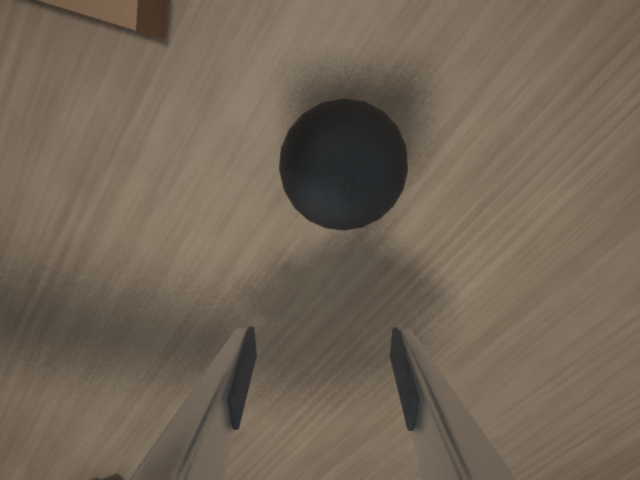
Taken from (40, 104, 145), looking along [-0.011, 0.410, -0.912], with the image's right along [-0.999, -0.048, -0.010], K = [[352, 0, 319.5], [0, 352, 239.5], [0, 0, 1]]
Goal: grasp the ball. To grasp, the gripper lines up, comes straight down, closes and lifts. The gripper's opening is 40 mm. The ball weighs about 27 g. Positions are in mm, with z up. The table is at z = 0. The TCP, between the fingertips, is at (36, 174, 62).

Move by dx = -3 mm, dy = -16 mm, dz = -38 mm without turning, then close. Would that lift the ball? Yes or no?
No
